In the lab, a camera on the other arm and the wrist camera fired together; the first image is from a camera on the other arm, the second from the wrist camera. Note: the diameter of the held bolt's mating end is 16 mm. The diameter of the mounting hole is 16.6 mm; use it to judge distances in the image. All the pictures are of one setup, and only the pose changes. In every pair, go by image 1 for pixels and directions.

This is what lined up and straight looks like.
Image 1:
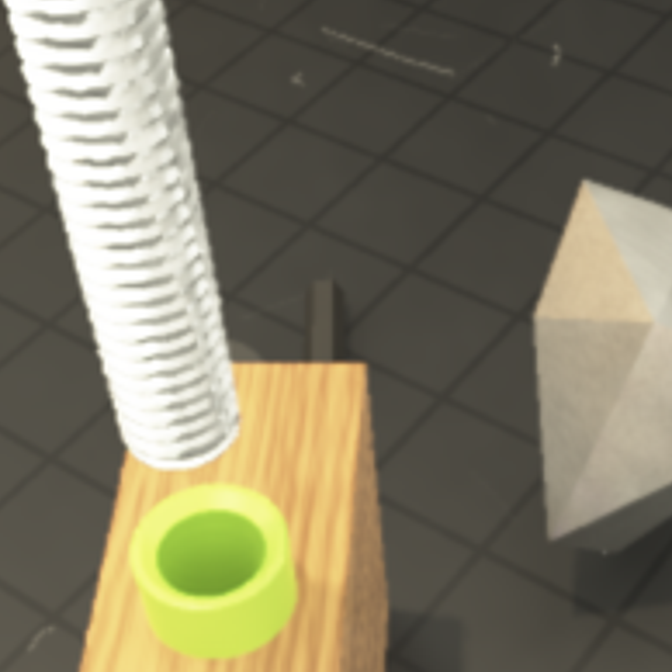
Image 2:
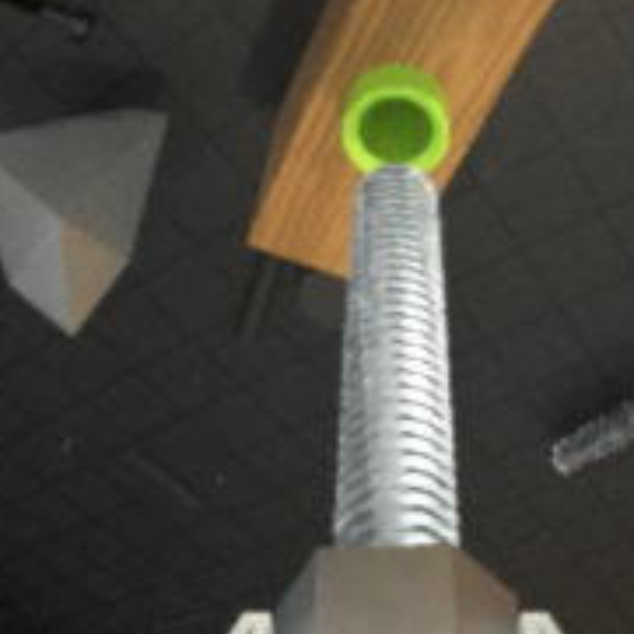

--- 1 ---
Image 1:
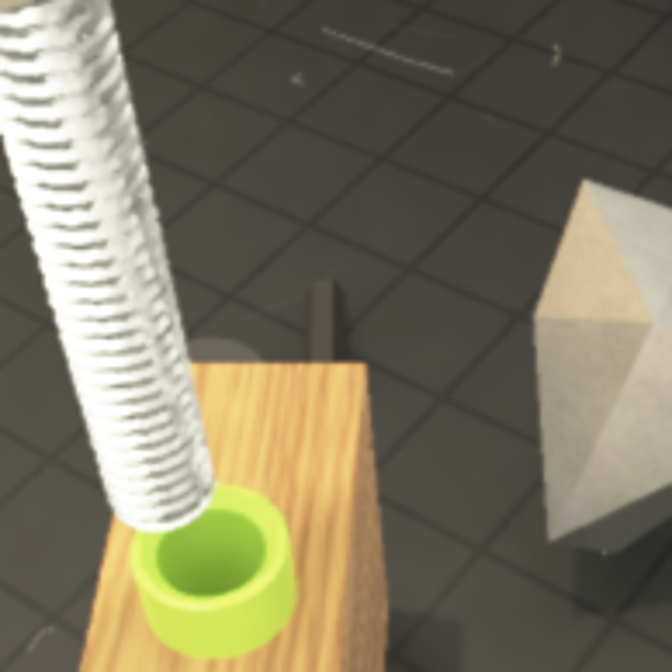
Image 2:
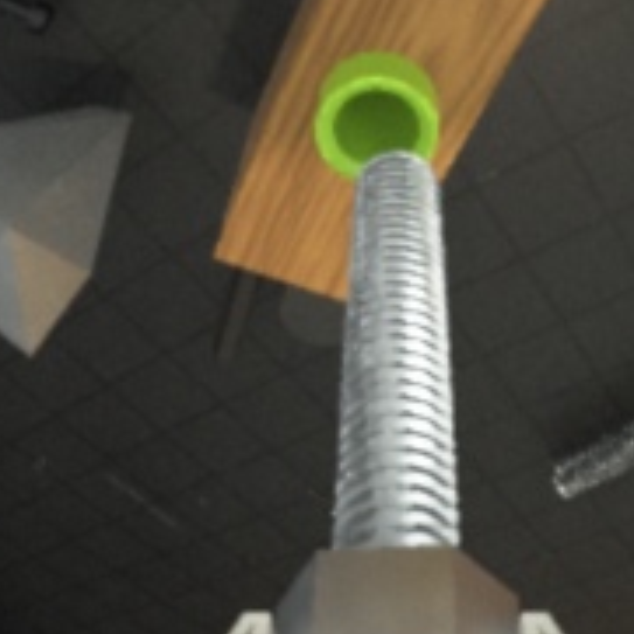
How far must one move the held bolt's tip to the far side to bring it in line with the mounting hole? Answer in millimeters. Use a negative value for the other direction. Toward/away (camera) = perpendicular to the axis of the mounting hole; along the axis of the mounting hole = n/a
-9
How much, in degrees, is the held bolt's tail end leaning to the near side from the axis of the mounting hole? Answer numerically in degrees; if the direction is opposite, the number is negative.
-1.7
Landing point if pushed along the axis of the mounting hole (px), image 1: (166, 506)
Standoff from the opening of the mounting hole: 3 mm
